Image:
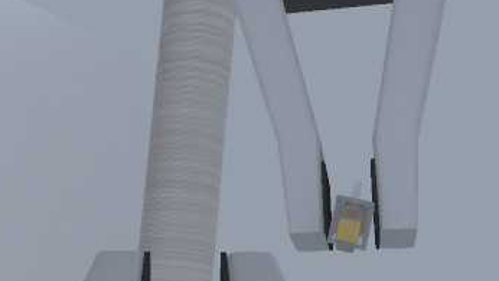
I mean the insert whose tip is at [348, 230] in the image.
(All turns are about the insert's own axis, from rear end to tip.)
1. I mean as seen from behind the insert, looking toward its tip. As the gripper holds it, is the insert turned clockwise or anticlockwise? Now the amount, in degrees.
Anticlockwise, 15 degrees

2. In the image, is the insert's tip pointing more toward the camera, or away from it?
Toward
